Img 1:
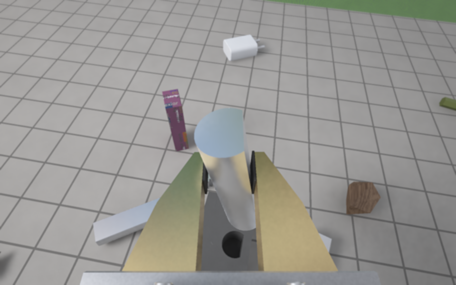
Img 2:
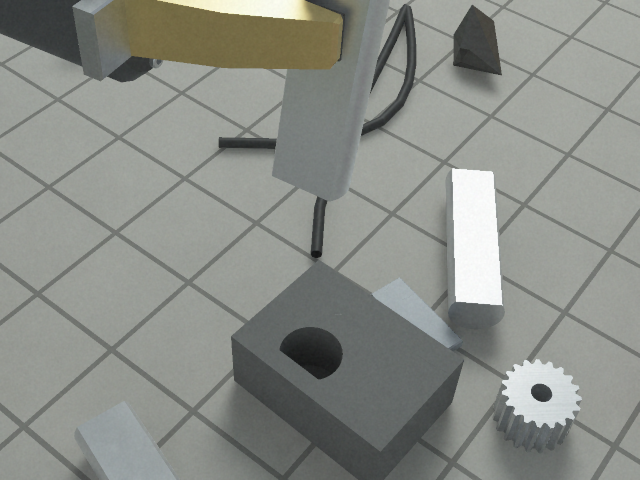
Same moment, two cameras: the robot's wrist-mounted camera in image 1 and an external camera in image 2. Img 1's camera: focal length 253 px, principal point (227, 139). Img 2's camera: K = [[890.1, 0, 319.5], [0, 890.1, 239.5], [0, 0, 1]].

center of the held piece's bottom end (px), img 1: (245, 211)
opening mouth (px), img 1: (234, 244)
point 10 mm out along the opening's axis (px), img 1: (235, 241)
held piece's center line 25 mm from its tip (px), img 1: (240, 192)
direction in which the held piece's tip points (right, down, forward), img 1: [0.15, 0.60, 0.79]
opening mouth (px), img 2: (310, 353)
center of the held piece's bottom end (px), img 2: (311, 177)
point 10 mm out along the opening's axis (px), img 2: (311, 337)
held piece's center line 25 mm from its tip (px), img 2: (324, 102)
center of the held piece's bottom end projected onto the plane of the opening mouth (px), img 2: (304, 353)
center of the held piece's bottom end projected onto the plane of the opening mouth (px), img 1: (236, 246)
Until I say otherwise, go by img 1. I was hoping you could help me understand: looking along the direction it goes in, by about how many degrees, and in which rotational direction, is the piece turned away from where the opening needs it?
12° counterclockwise
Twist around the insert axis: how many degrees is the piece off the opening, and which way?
12°, counterclockwise
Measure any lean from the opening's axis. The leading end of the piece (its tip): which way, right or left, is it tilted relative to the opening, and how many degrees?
Right, 11°
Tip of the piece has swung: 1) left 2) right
2
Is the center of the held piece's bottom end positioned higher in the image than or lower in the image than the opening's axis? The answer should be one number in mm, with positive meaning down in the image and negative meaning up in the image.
+2.0
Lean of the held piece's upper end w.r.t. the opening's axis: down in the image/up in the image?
up
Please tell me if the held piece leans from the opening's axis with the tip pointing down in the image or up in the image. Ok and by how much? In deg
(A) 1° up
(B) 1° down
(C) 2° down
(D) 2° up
C
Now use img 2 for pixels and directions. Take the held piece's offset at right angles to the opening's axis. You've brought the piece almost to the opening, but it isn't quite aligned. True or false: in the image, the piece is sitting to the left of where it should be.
True
